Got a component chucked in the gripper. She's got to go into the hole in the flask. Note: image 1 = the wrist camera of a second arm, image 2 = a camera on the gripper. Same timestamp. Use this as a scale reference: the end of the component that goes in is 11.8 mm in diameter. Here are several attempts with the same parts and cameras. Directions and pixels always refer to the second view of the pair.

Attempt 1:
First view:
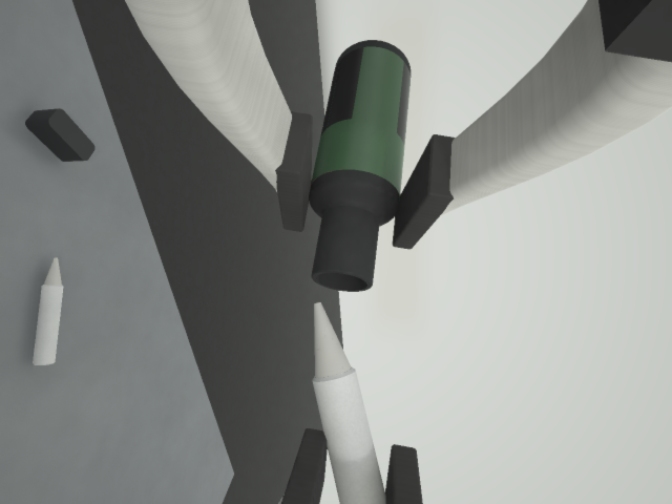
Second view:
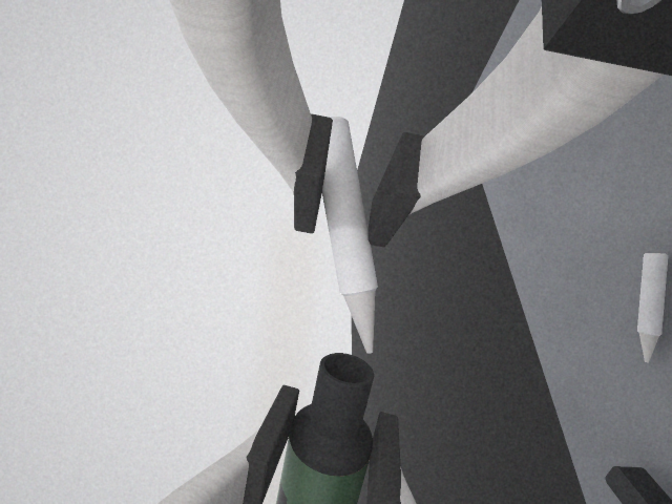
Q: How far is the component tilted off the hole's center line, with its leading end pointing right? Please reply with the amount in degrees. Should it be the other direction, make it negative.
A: 23
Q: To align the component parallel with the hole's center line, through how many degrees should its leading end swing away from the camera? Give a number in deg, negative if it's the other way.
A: 13
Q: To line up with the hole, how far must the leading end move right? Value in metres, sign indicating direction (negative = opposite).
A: -0.0067
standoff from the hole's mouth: 0.0080 m

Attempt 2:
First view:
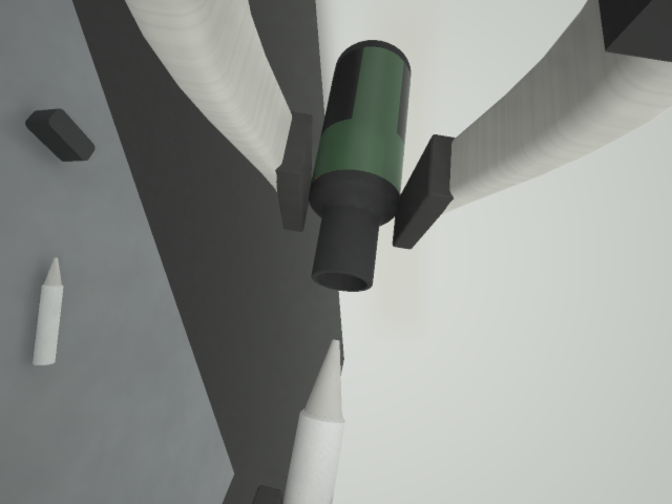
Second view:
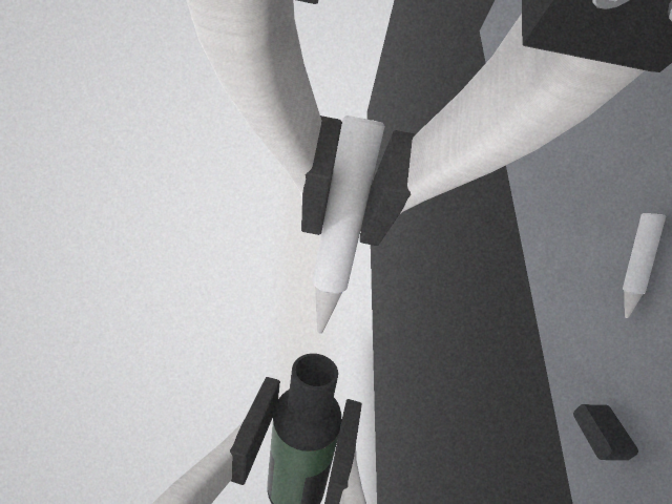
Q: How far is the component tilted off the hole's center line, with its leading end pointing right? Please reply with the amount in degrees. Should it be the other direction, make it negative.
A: -2
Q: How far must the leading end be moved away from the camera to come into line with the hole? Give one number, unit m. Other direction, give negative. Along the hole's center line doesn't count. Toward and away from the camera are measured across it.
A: -0.0045
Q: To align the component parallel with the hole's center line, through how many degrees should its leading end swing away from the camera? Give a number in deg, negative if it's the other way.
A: 7
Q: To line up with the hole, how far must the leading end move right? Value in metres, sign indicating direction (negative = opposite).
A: 0.0007
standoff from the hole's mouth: 0.0182 m
